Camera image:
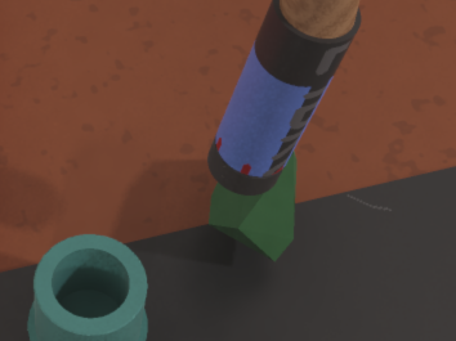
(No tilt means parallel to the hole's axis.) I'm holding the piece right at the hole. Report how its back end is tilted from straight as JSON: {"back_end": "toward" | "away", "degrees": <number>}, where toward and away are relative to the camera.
{"back_end": "away", "degrees": 2}

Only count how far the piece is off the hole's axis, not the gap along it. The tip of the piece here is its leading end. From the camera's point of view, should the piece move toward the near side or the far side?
Toward the near side.

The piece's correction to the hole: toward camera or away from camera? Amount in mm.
Toward camera, 28.3 mm.

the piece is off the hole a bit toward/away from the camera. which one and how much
away, 28.3 mm

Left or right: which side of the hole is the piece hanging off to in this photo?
right

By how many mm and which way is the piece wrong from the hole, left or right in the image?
32.3 mm right

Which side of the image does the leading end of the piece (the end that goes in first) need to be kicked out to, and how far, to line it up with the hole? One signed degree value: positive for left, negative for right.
-6°

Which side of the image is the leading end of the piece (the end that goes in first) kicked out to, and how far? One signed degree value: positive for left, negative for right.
6°
